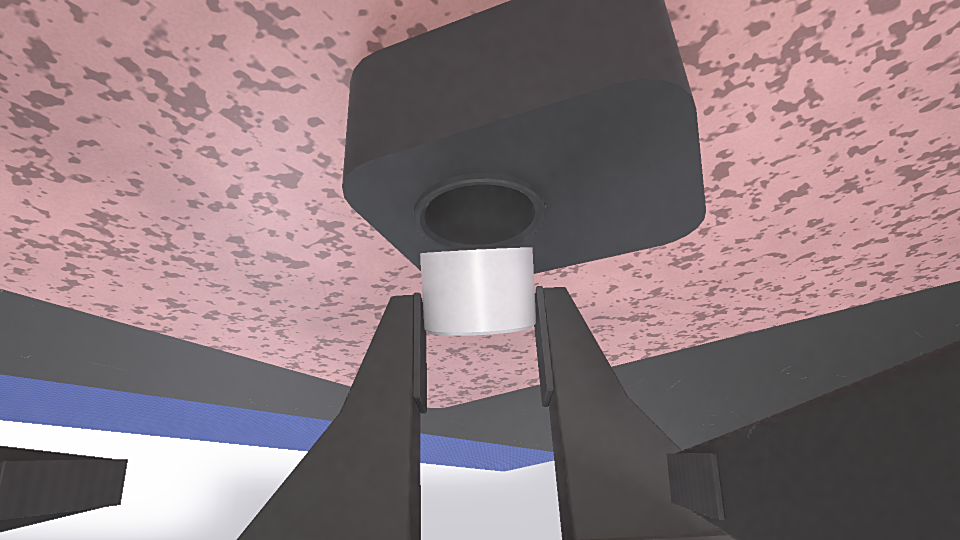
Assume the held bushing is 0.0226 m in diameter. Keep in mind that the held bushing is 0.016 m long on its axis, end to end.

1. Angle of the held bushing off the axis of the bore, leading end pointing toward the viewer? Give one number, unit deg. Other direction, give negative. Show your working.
If it were straight, the held bushing would be seen about 60° from end-on
It's seen about 89° from end-on
Its rear end leans 89 - 60 = 29° away from the viewer, so its leading end points toward the viewer
=> 29

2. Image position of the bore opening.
(480, 220)

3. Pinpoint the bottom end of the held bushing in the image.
(476, 250)

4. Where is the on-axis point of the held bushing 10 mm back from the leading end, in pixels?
(478, 300)

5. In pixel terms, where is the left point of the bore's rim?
(424, 223)

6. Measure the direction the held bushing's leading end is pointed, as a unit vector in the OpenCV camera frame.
[-0.05, -1.00, -0.02]

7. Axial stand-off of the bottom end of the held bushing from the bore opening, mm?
6.9 mm

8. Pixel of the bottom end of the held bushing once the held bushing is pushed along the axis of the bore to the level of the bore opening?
(474, 221)

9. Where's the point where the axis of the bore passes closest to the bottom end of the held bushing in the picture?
(481, 249)
